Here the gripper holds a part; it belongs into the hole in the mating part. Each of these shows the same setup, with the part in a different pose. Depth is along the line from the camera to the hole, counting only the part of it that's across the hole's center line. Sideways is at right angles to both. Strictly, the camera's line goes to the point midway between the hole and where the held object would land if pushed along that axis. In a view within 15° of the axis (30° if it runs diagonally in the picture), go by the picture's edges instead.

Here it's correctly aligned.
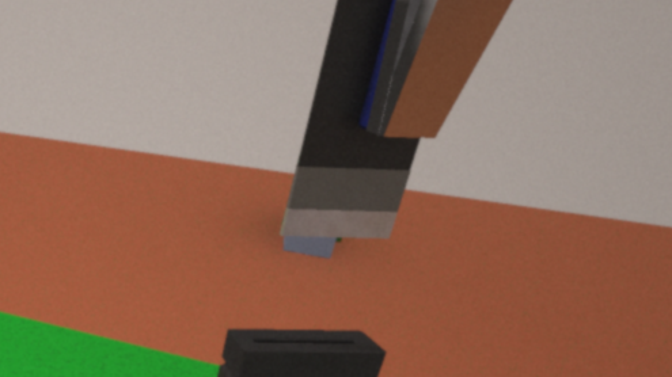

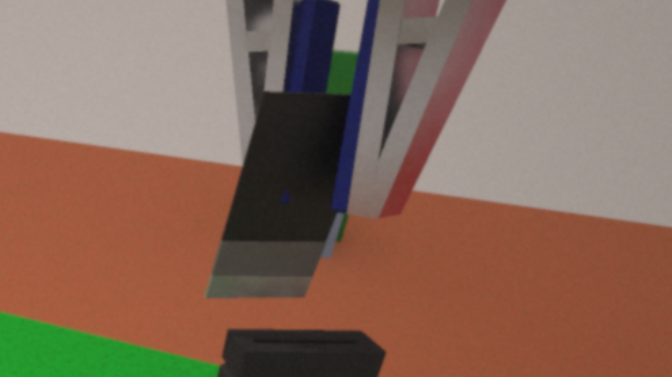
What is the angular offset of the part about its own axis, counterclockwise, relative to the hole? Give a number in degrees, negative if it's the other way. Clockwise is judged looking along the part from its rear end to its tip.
+3

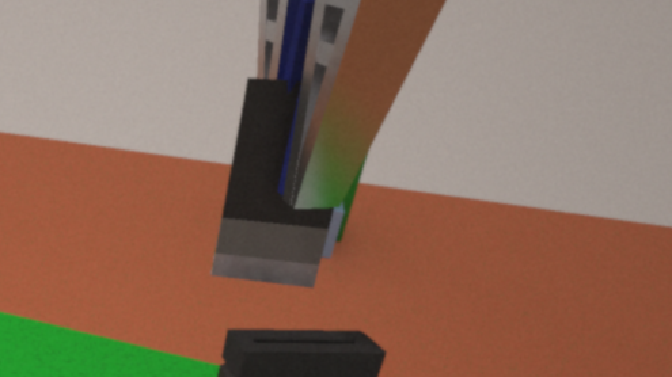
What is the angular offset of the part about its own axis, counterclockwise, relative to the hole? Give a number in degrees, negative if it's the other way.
-17
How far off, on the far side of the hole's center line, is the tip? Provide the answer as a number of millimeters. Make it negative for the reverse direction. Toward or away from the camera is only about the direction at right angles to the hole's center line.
+6.0

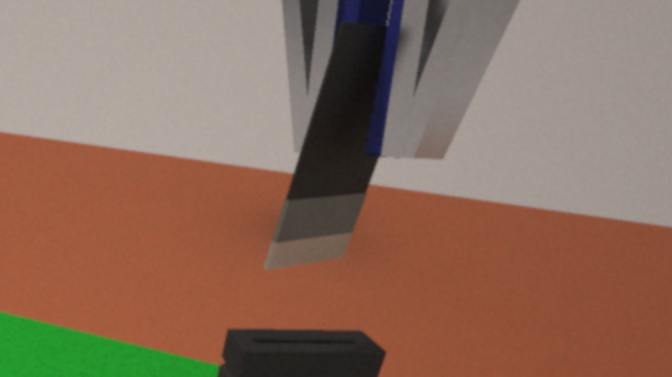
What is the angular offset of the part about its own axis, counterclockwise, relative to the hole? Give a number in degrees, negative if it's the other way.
+24
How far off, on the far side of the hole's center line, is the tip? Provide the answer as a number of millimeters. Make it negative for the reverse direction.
-4.3

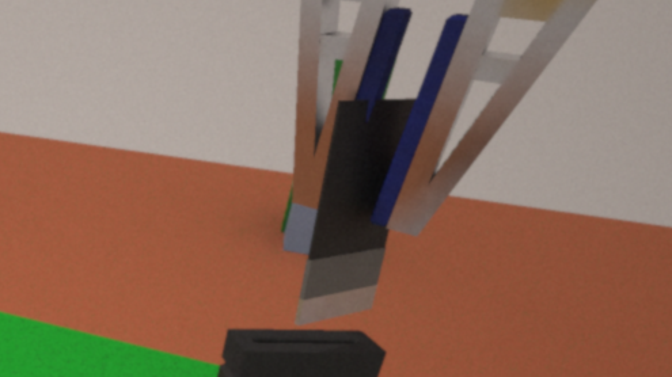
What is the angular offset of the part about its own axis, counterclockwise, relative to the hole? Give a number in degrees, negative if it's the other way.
+23

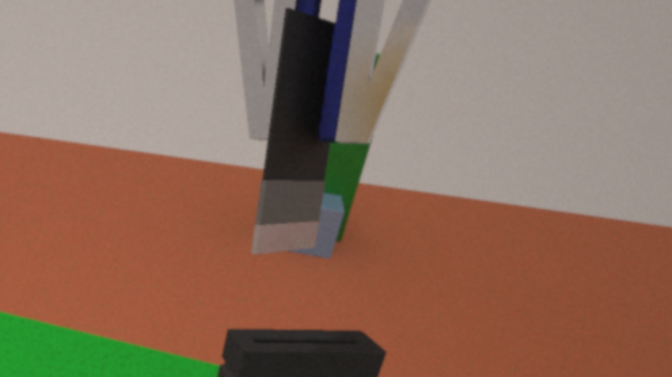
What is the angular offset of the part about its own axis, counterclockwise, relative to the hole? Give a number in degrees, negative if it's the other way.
+34
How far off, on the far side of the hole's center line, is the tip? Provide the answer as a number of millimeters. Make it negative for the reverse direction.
-3.8

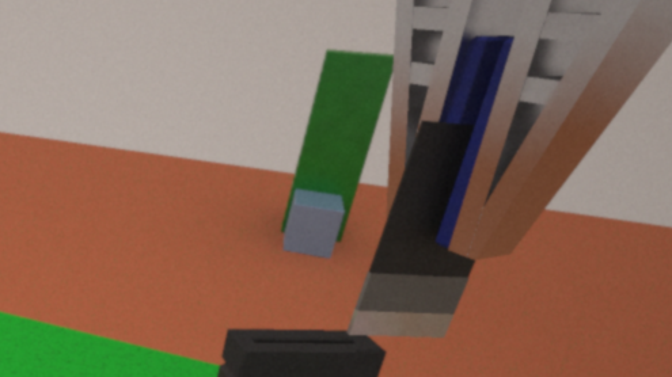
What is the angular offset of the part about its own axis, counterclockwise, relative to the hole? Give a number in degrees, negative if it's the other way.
+4

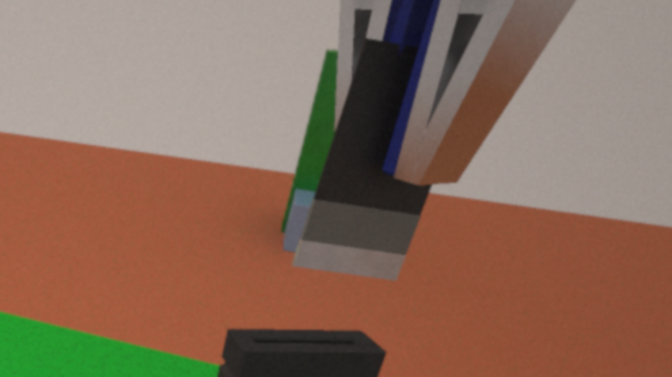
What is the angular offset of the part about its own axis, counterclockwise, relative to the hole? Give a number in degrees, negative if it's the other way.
-2
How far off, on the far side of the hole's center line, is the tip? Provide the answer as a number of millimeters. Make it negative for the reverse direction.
+1.5
